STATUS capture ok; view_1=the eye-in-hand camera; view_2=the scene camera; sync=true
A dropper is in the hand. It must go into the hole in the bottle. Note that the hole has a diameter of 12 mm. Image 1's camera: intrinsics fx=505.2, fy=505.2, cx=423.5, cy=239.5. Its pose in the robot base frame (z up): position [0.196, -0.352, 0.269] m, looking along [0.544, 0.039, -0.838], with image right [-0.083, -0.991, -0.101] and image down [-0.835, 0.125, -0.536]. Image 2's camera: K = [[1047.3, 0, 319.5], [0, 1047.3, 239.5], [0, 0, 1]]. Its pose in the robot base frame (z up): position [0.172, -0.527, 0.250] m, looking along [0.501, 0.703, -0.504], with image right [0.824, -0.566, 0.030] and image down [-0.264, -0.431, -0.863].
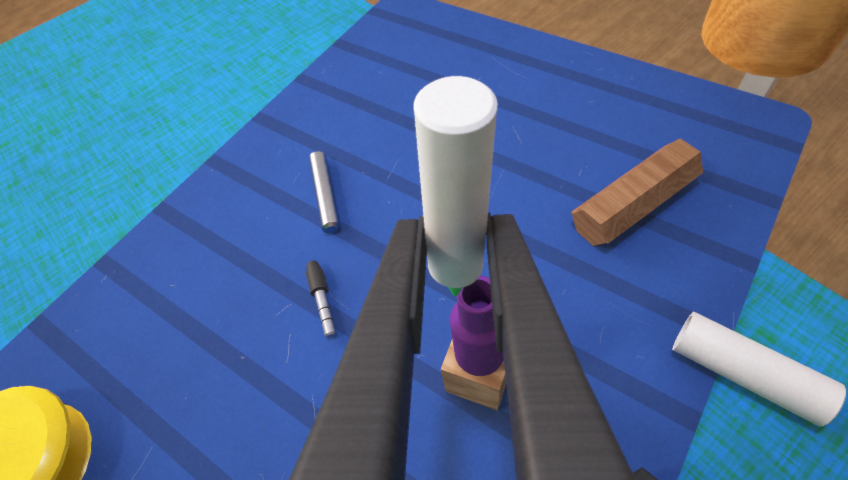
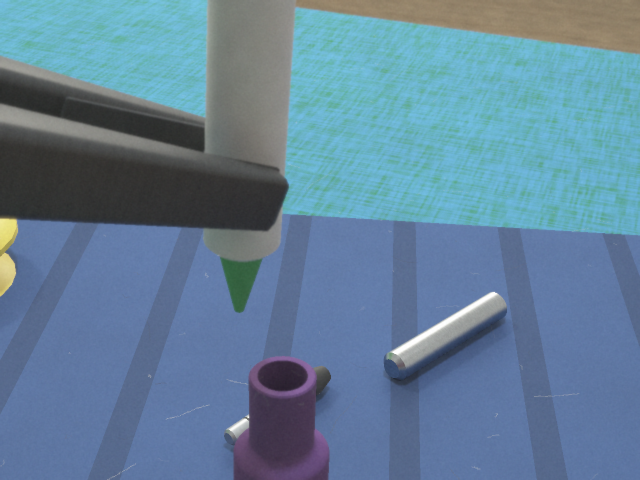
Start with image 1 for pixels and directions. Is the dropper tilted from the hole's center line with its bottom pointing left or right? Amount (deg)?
Left, 3°
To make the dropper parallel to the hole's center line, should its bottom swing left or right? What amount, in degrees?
Right, 3°
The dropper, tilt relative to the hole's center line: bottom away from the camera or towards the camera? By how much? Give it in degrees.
Towards, 1°
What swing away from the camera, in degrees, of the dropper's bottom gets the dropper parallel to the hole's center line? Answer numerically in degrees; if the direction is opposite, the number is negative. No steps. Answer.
1
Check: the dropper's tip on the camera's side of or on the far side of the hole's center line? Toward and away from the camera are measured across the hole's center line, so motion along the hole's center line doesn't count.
Camera's side
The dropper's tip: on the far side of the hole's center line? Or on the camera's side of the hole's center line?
Camera's side
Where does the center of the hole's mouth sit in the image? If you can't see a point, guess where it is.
(478, 293)
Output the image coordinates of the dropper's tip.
(455, 293)
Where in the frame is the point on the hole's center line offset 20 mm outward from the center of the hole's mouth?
(477, 267)
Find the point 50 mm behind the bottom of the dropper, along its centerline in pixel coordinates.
(455, 201)
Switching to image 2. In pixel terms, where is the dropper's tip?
(239, 309)
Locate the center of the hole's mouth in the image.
(282, 375)
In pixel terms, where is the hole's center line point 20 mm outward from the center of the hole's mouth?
(283, 304)
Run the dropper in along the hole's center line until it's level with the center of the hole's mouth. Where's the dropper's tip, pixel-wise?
(239, 366)
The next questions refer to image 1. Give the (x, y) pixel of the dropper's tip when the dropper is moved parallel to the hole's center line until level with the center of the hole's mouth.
(457, 312)
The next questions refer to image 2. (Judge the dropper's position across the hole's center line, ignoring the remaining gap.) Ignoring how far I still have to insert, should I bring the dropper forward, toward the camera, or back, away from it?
I should bring it forward.
